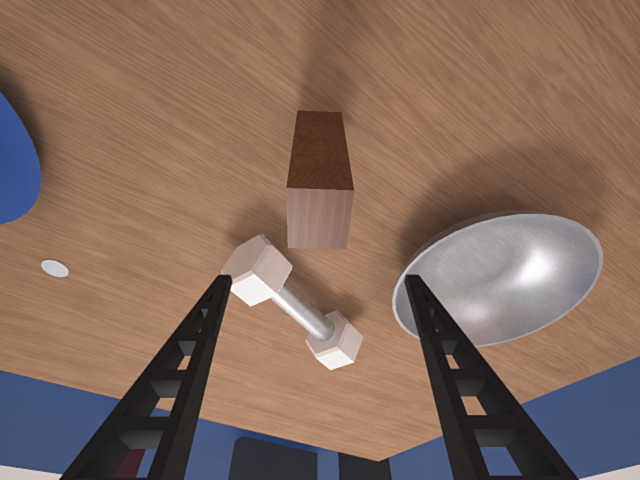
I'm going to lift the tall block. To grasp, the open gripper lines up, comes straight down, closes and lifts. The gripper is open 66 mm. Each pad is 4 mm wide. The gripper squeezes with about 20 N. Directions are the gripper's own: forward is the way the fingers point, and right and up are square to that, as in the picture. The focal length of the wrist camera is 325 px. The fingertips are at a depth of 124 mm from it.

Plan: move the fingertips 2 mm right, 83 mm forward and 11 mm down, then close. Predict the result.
It's held firmly, and lifts cleanly.

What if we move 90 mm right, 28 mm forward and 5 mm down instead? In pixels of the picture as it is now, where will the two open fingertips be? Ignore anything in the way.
(443, 241) and (586, 241)

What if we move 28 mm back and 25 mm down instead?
(228, 381) and (409, 380)

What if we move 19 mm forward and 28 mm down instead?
(250, 289) and (386, 289)

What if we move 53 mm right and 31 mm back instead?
(382, 351) and (595, 350)

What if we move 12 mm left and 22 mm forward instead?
(214, 240) and (366, 240)

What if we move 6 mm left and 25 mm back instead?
(198, 336) and (403, 335)
